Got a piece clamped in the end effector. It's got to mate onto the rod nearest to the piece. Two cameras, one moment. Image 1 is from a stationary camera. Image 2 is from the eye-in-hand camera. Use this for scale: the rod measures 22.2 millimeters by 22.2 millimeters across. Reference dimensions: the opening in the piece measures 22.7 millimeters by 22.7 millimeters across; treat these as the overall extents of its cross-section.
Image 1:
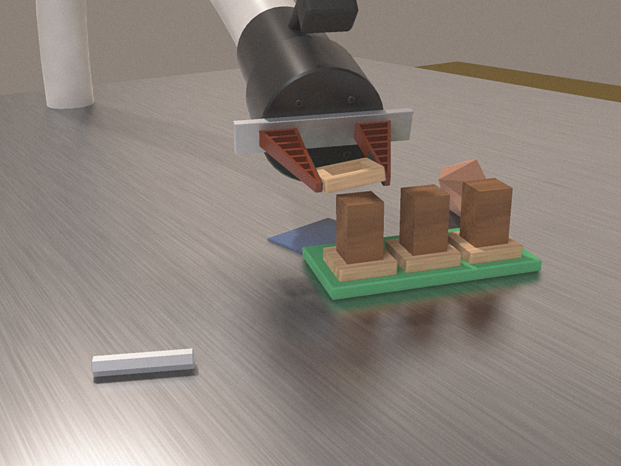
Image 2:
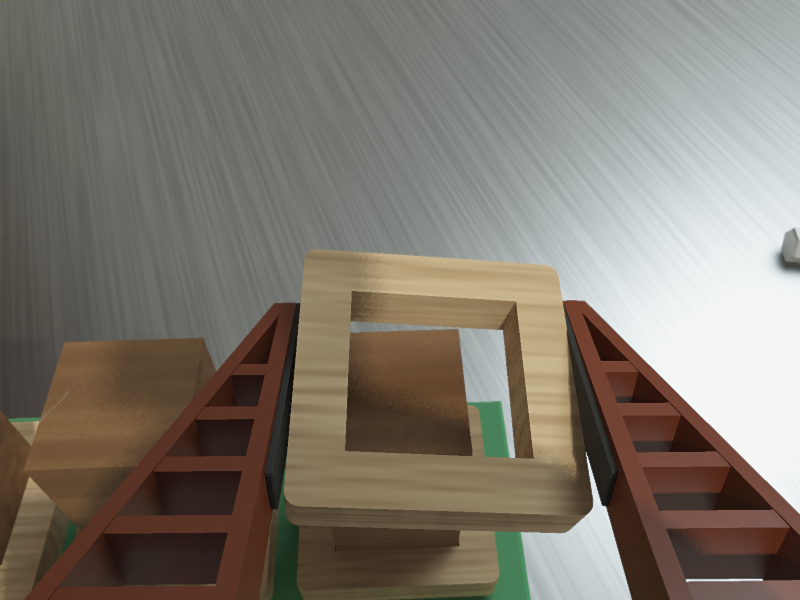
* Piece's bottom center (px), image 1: (348, 181)
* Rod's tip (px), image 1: (359, 198)
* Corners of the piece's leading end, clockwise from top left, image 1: (311, 181), (367, 169), (387, 180), (326, 193)
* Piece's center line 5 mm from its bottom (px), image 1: (347, 172)
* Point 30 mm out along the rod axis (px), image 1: (359, 148)
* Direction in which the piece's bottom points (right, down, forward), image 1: [0.16, 0.94, 0.29]
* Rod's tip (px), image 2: (392, 389)
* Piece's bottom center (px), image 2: (428, 396)
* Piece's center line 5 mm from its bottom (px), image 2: (434, 380)
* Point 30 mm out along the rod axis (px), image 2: (389, 256)
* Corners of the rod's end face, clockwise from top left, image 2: (321, 333), (458, 328), (472, 453), (316, 459)
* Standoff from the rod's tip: 8.9 mm
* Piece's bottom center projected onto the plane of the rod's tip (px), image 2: (426, 428)
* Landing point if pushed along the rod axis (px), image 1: (348, 195)
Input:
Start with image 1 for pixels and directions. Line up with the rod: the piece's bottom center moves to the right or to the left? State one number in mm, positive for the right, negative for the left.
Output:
6.8
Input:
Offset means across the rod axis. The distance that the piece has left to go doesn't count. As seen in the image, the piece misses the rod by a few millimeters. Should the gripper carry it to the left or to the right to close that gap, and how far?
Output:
To the right, 6.8 mm
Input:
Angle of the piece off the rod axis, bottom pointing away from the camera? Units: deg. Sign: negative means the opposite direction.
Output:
-3
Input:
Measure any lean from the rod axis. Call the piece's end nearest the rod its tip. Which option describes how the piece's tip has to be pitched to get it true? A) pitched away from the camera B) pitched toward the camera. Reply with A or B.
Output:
A
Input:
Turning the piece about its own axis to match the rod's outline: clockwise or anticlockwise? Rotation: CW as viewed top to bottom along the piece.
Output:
Anticlockwise
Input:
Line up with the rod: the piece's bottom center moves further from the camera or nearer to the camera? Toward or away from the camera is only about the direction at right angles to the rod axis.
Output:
Nearer
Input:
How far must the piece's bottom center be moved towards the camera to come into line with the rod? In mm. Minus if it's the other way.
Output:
4.9
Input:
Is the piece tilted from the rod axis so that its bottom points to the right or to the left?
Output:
Right
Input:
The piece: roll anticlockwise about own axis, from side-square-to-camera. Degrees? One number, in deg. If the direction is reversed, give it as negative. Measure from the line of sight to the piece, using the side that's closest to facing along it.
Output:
14
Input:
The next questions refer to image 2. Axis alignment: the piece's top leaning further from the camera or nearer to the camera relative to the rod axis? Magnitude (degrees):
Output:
Nearer, 5°
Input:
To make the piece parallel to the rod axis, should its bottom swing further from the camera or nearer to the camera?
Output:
Nearer
